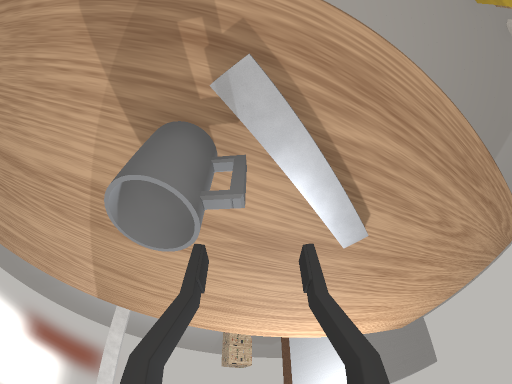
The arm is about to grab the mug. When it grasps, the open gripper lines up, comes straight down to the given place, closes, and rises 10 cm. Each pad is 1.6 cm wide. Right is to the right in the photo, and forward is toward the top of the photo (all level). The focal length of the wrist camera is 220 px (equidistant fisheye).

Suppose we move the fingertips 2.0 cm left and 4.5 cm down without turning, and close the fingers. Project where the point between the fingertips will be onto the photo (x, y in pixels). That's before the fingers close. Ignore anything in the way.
[224, 201]

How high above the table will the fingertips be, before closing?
6.2 cm

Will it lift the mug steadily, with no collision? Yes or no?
Yes
